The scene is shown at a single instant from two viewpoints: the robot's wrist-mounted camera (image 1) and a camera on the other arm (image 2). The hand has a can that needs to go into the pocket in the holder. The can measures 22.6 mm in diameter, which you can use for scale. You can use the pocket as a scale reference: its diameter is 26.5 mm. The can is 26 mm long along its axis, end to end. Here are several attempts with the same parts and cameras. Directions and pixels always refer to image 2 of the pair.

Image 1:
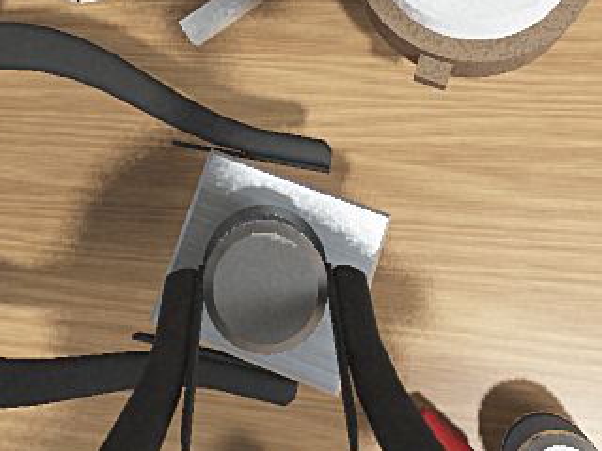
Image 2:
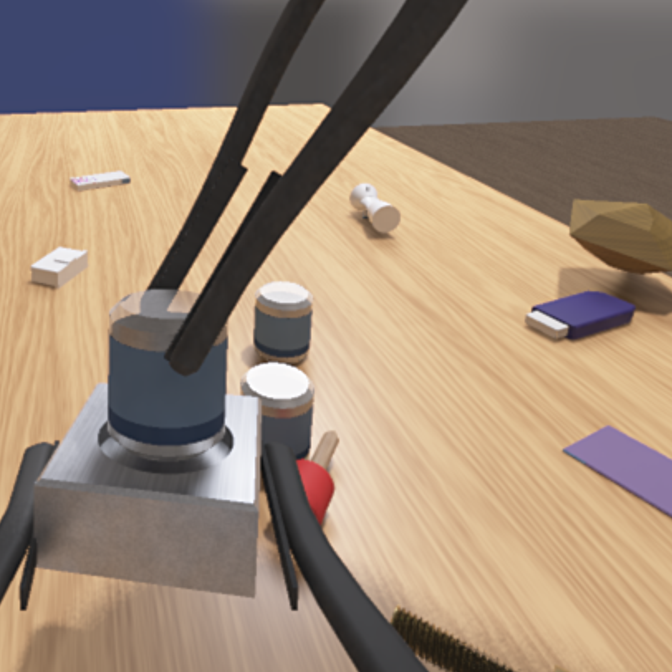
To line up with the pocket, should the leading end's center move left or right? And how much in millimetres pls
0 mm
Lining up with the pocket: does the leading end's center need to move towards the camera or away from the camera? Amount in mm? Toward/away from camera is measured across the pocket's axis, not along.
0 mm

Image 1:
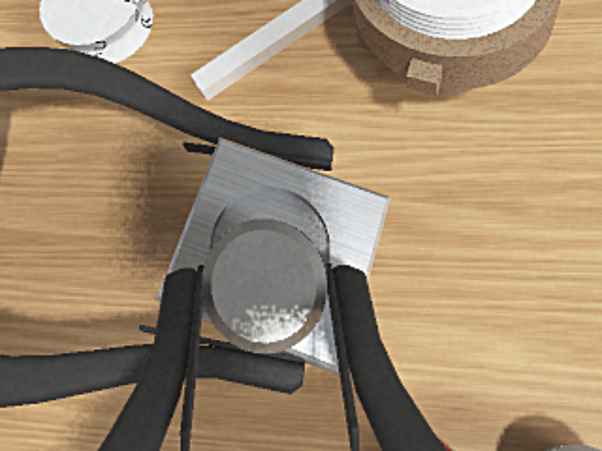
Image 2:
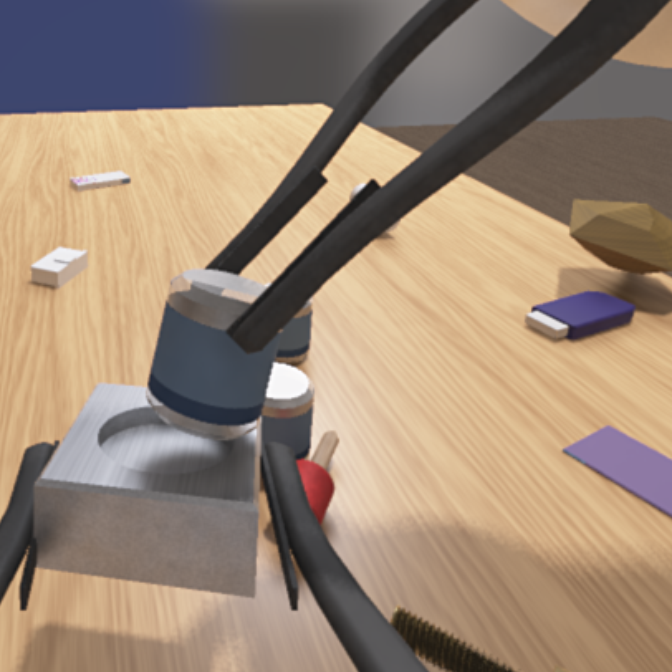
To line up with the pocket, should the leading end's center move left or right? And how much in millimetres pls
Left, 6 mm
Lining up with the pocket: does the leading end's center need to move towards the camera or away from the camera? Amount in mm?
Towards, 1 mm

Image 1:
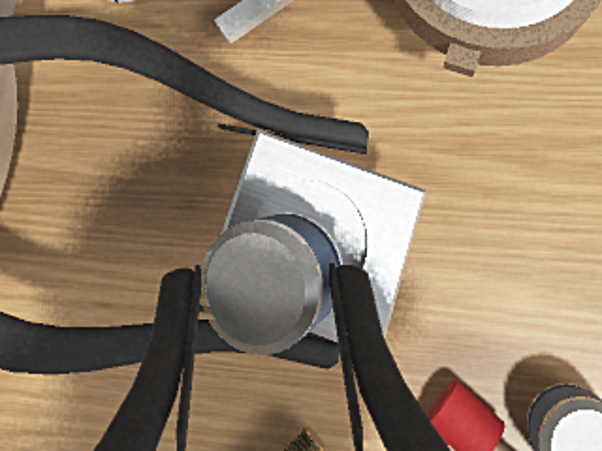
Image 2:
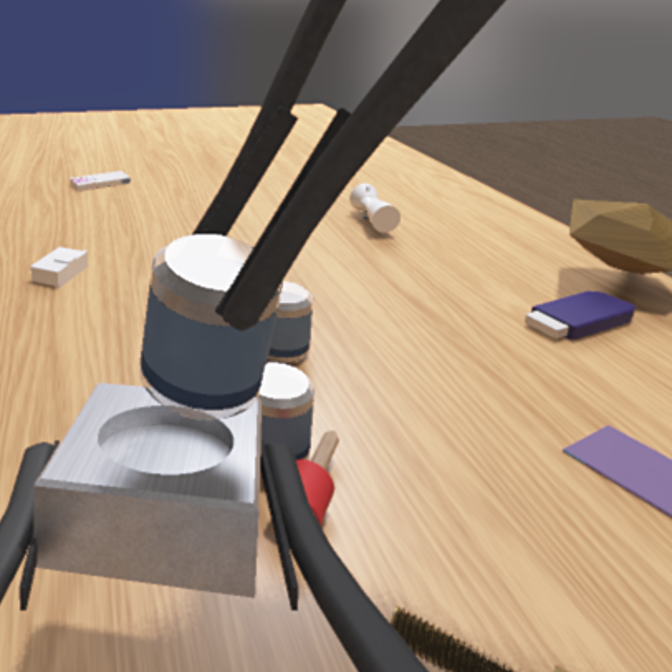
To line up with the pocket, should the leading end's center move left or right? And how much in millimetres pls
Left, 6 mm
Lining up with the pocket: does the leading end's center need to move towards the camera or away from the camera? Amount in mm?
Away, 3 mm
